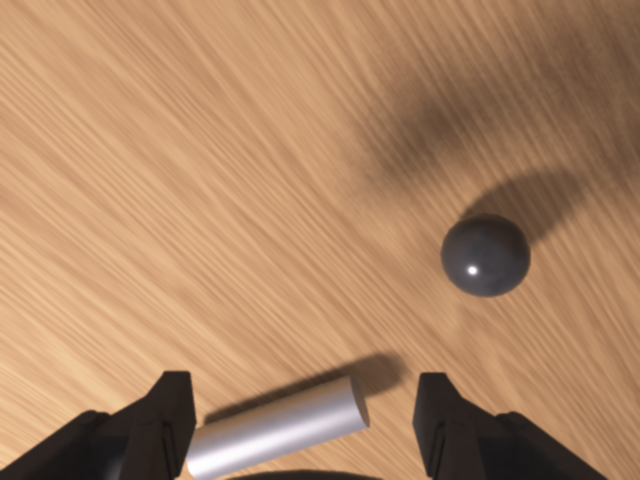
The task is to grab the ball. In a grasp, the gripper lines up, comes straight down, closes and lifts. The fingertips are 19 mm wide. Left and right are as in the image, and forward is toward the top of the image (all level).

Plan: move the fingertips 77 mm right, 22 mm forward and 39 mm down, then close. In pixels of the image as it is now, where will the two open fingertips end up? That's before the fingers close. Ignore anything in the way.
(416, 274) and (594, 277)

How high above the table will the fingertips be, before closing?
40 mm

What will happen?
The fingers miss it, and close on air.

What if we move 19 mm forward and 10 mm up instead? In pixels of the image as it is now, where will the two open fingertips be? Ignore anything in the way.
(176, 371) and (429, 372)

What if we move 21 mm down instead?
(209, 354) and (402, 356)
